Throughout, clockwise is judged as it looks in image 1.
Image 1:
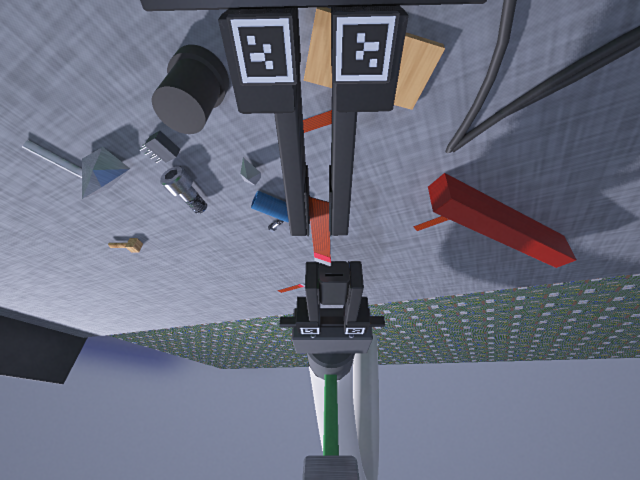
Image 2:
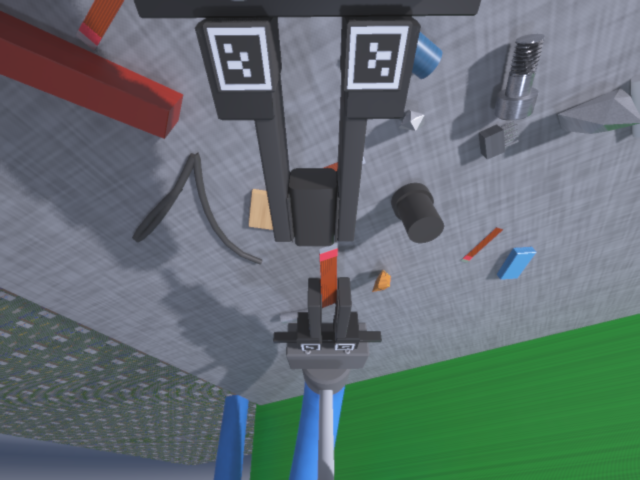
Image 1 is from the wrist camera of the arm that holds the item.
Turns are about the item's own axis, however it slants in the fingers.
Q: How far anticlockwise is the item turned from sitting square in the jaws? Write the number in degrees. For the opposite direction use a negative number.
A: -23

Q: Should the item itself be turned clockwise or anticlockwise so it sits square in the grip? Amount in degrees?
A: anticlockwise, 23°
